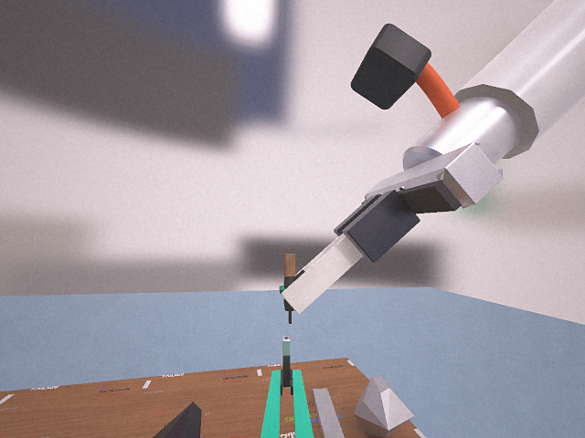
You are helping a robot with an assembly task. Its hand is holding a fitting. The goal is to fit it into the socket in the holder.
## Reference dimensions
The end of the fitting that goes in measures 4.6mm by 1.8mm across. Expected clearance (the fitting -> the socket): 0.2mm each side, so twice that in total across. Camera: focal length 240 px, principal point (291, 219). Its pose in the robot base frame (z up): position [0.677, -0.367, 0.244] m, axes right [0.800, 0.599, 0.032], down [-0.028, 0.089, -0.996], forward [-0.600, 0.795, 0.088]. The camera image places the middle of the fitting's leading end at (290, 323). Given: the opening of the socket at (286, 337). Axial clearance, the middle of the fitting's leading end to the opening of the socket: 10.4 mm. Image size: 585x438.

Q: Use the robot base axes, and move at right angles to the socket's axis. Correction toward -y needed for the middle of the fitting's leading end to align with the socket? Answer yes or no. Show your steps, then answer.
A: Move to the right ≈ -2.9 mm, along [0.79, 0.61, 0.04]
Move away from the viewer ≈ -0.2 mm, along [-0.61, 0.79, 0.00]
y: -2.9 × 0.61 + -0.2 × 0.79 = -1.9 mm
Answer: yes
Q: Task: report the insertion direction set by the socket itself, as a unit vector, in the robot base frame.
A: [0.03, 0.03, -1.00]
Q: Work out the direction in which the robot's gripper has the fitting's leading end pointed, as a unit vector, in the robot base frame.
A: [0.04, 0.02, -1.00]
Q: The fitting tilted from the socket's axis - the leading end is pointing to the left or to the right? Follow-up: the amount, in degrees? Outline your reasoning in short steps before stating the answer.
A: Leading end at (290, 323)
50 mm back along its center line: (289, 254)
If it were straight, that would be at (289, 254)
The difference has a component of 0.0 px to the left
At about 1.32 px/mm, that's 0.0 / 1.32 = 0.0 mm
Its rear end leans asin(0.0 / 50) = 0° that way
Answer: 0°
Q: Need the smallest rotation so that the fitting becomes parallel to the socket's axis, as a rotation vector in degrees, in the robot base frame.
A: [1, 0, 0]
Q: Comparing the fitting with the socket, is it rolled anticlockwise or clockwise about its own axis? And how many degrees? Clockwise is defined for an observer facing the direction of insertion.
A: Hard to tell from this view: probably between 16° clockwise and 58° anticlockwise. I'd look again from closer, or from another side.
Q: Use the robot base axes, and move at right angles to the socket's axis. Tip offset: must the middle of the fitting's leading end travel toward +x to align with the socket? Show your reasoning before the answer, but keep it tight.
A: Move to the right ≈ -2.9 mm, along [0.79, 0.61, 0.04]
Move away from the viewer ≈ -0.2 mm, along [-0.61, 0.79, 0.00]
x: -2.9 × 0.79 + -0.2 × -0.61 = -2.2 mm
Answer: no
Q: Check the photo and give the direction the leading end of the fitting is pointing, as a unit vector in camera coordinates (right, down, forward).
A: [0.01, 1.00, -0.10]
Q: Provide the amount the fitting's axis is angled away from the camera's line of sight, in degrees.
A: 72°
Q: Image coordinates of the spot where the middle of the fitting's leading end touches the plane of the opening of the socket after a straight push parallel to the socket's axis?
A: (290, 337)
